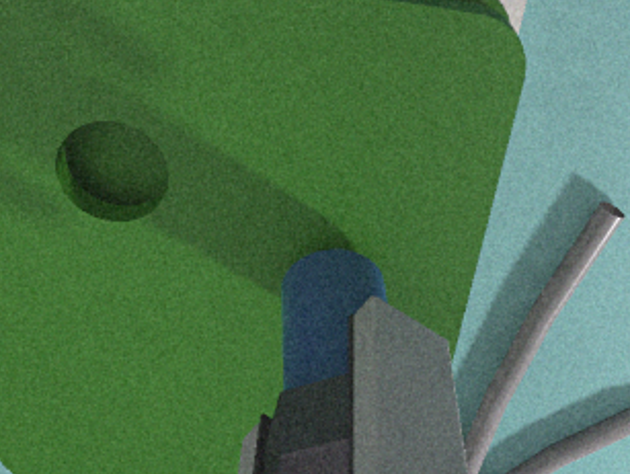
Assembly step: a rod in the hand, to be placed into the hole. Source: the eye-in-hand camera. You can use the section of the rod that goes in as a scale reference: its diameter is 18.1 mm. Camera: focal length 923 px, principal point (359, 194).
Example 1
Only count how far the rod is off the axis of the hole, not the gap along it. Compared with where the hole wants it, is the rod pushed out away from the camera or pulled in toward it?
Pushed out
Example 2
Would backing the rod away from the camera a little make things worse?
Yes
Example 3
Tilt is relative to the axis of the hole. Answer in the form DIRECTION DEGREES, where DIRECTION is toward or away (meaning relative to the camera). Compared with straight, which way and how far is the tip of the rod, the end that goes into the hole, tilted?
toward 7
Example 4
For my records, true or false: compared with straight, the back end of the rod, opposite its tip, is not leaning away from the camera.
False
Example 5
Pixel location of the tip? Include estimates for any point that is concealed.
(332, 281)
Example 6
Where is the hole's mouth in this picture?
(112, 172)
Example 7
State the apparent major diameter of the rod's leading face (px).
79 px
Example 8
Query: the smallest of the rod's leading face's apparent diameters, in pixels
59 px
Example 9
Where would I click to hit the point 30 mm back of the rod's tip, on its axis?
(344, 414)
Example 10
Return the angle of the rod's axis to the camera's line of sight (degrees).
42°
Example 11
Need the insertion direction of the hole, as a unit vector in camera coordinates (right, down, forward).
[0.00, -0.47, 0.88]
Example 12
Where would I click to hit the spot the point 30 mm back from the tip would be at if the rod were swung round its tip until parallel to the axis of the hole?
(326, 392)
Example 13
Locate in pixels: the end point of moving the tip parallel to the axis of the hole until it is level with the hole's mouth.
(332, 277)
